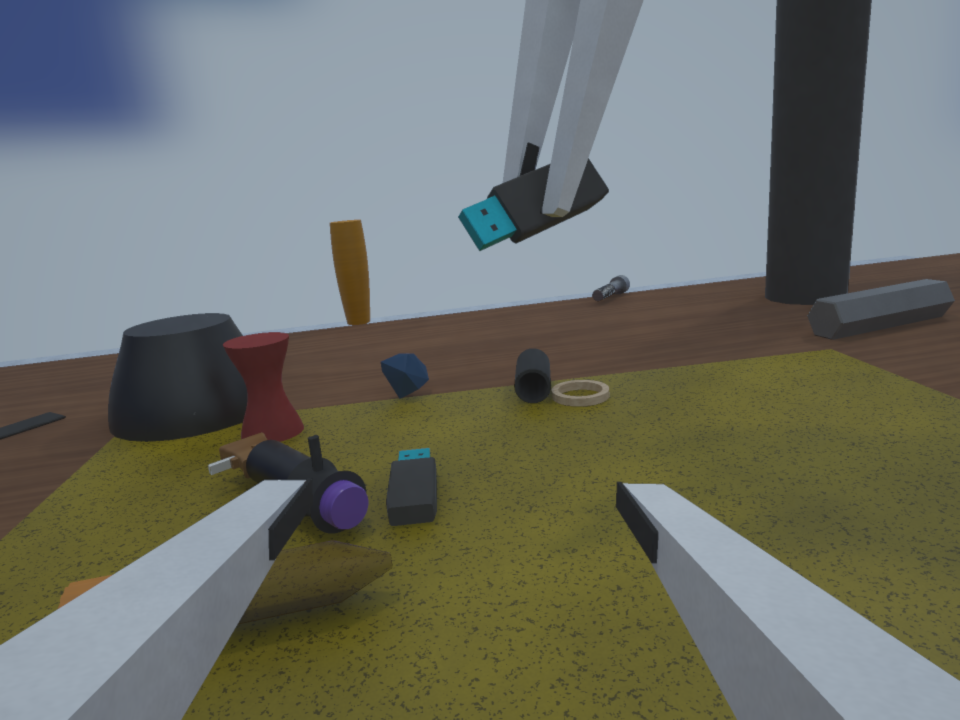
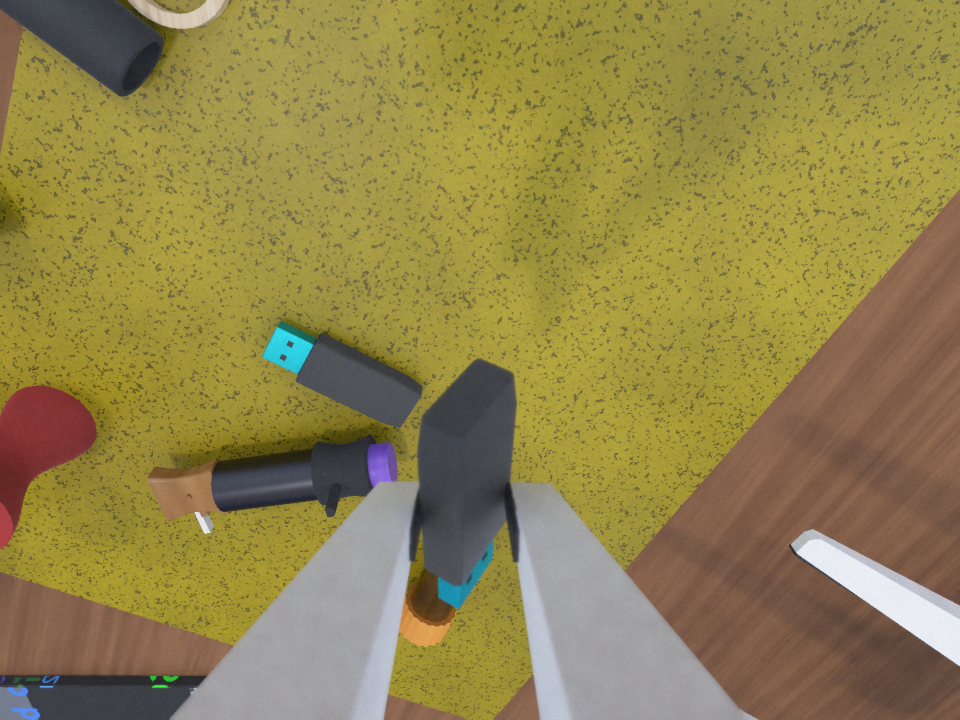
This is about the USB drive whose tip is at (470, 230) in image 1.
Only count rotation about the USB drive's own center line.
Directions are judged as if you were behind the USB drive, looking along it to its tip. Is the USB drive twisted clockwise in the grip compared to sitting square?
yes
